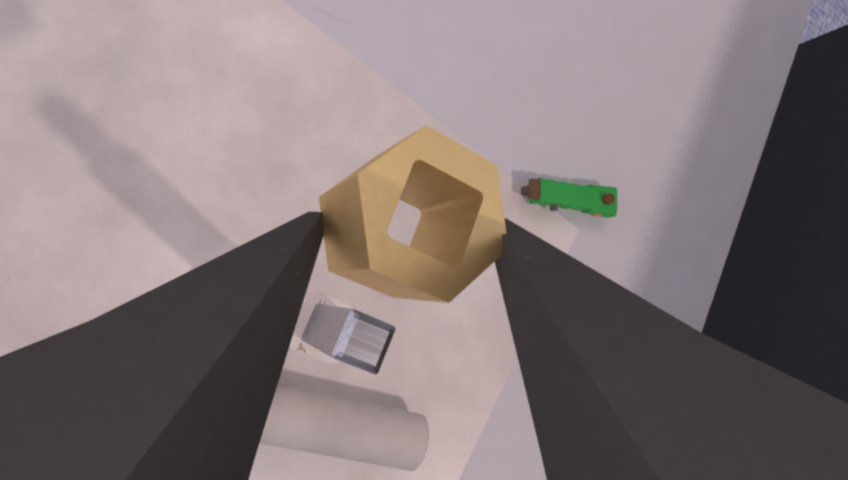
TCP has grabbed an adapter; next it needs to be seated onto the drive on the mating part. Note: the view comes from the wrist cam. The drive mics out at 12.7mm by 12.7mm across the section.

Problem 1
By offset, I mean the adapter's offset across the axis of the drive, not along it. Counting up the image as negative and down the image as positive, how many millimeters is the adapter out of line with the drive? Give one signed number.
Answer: -24.8 mm

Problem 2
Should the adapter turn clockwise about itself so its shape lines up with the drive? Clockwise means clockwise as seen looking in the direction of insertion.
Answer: Yes

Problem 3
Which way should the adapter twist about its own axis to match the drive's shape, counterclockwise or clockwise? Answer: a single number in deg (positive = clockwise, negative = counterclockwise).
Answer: 2

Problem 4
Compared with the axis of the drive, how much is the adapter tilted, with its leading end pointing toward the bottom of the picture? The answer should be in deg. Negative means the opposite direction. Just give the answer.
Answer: -1

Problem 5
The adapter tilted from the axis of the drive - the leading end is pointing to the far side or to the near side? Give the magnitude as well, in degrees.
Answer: Near side, 2°

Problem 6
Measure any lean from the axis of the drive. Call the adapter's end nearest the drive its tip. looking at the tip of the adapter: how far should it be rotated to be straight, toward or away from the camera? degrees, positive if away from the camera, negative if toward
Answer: +2°

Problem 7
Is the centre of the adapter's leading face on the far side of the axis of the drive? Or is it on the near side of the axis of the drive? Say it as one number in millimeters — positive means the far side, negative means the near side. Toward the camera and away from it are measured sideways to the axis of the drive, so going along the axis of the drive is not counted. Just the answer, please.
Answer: -5.5
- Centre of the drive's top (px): (366, 342)
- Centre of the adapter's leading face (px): (383, 227)
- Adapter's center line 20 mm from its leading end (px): (425, 216)
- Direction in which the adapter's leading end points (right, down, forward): [-0.41, 0.06, 0.91]
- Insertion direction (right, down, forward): [-0.38, 0.08, 0.92]
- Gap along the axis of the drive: 27.3 mm
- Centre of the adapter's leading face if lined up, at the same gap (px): (405, 356)
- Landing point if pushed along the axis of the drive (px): (348, 239)
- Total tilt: 2°
